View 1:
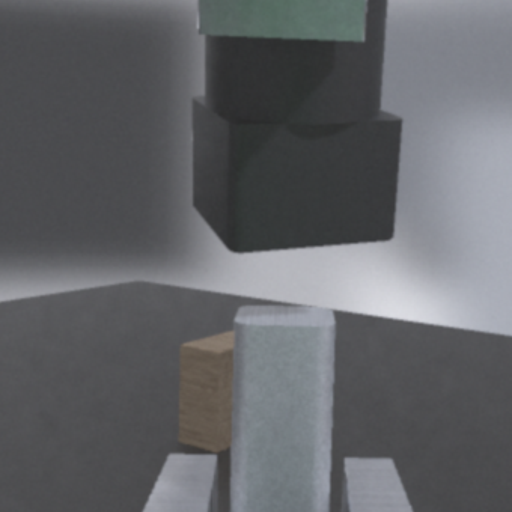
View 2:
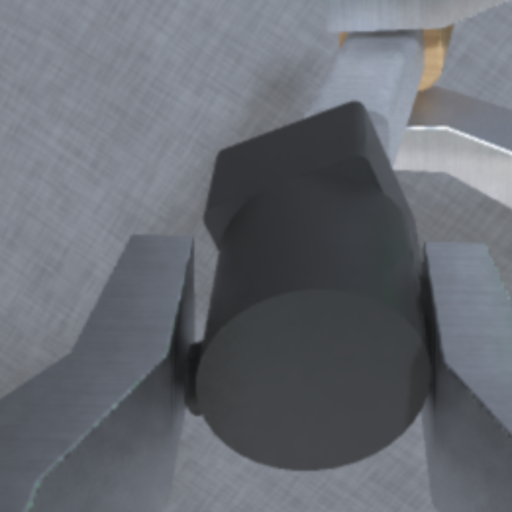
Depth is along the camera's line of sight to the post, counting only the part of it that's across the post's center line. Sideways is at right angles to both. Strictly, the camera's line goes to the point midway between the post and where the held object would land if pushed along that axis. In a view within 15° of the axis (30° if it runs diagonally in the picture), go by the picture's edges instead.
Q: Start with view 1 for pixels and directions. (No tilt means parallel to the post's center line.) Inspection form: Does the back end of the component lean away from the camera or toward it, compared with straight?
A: The back end leans 13° toward the camera.
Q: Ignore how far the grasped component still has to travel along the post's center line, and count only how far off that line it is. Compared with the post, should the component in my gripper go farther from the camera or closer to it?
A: It should go closer to the camera.
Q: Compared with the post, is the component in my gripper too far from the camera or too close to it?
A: It's too far from the camera.
